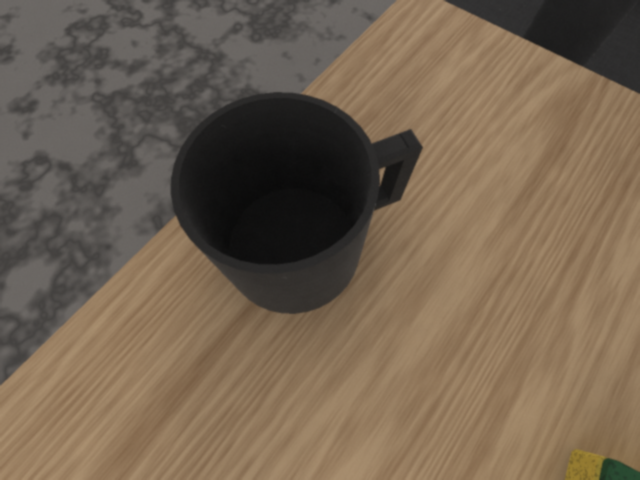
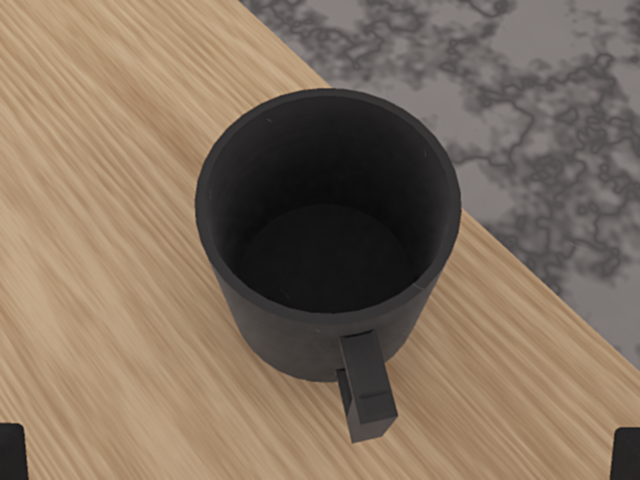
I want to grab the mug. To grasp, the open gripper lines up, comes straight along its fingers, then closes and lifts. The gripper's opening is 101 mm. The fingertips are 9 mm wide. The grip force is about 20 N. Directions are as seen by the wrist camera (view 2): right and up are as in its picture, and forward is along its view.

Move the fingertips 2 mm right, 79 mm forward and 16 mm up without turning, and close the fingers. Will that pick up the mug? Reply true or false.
false
